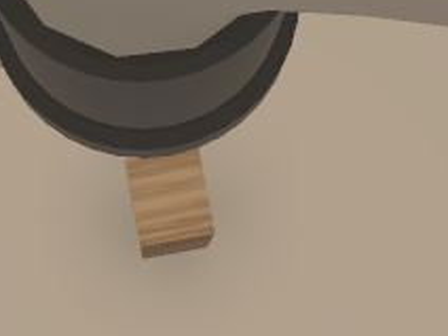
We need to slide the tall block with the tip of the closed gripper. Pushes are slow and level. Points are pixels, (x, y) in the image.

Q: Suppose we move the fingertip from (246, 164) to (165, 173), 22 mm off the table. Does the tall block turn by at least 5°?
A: Yes.
